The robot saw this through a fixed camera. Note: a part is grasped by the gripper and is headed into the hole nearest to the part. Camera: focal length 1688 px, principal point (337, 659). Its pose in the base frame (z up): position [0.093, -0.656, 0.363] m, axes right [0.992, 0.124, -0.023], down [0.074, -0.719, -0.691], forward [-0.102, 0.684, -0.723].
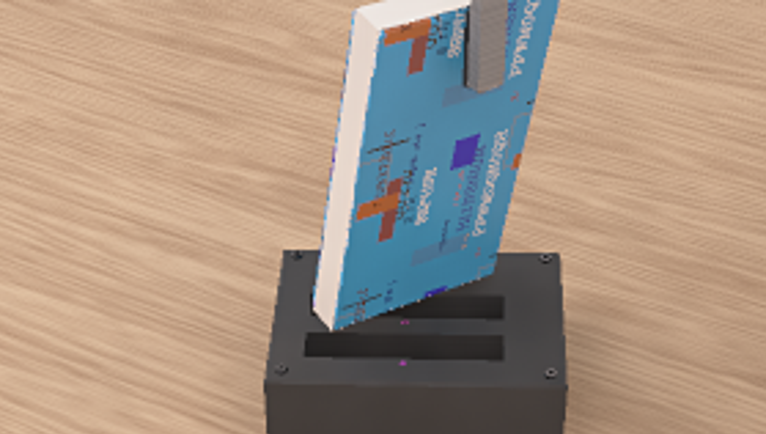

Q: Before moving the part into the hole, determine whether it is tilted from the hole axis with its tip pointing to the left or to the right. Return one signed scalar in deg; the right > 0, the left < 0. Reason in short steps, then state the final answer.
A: Tip at (403, 291)
50 mm back along its center line: (427, 169)
If it were straight, that would be at (404, 158)
The difference has a component of 22.9 px to the right
At about 3.16 px/mm, that's 22.9 / 3.16 = 7.2 mm
Its top leans asin(7.2 / 50) = 8° that way, so its tip points to the left
So: -8

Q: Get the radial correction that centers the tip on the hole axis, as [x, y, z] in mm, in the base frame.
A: [0.7, 2.6, 0.0]

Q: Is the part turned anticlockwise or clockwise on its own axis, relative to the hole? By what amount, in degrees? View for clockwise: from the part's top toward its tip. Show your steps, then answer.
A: Across its tip, its midline runs from (323, 319) to (479, 265)
Matched to the hole, that would run from (308, 278) to (497, 304)
So it's rolled about 37° anticlockwise
So: anticlockwise, 37°

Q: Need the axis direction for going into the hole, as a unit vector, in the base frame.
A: [0.00, 0.00, -1.00]

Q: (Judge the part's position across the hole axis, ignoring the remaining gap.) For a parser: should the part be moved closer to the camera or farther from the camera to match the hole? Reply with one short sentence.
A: It should be moved farther from the camera.

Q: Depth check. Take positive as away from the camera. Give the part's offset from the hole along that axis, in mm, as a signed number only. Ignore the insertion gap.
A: -2.5

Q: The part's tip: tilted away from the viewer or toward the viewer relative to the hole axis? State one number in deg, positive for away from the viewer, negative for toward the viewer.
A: 6

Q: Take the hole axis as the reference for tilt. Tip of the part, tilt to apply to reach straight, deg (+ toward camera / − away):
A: 6°

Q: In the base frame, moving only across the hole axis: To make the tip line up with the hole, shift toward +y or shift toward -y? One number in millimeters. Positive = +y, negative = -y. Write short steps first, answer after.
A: Move to the right ≈ 0.9 mm, along [1.00, 0.09, 0.00]
Move away from the viewer ≈ 2.5 mm, along [-0.09, 1.00, 0.00]
y: 0.9 × 0.09 + 2.5 × 1.0 = 2.6 mm
So: 2.6

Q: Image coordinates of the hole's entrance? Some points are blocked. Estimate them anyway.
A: (406, 305)

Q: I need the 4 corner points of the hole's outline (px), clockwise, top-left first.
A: (311, 292), (503, 295), (503, 319), (308, 316)

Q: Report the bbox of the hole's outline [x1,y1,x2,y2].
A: [308, 292, 503, 319]

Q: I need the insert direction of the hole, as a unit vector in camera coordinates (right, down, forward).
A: [0.02, 0.69, 0.72]

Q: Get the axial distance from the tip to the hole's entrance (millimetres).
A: 7.4 mm

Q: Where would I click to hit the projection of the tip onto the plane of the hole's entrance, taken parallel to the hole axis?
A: (403, 310)
